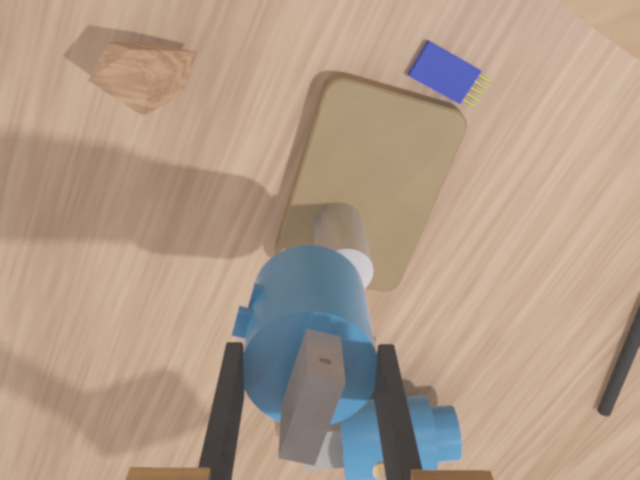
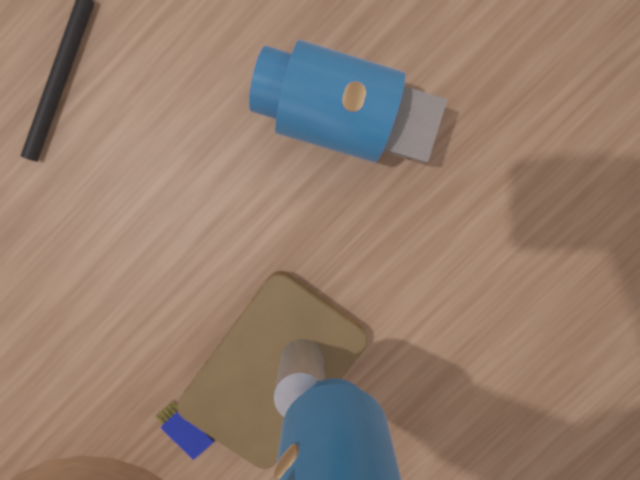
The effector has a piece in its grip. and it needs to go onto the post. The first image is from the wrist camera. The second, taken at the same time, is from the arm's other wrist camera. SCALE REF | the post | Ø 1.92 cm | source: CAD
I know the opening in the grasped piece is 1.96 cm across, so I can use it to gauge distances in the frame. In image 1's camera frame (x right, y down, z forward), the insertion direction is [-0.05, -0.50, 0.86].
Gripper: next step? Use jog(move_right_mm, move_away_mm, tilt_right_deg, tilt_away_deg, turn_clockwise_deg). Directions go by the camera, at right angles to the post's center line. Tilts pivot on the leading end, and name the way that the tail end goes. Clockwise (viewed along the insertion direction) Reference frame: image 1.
jog(12.9, 0.2, 1, 7, 0)
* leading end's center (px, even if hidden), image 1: [308, 279]
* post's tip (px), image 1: [345, 272]
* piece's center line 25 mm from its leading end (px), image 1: [309, 316]
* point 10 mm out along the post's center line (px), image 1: [348, 289]
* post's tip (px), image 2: [299, 397]
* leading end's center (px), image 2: [333, 408]
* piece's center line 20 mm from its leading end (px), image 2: [335, 448]
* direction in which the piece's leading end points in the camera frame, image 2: [0.00, -0.24, 0.97]
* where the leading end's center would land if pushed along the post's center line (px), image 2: [333, 406]
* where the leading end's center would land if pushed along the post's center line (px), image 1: [308, 276]
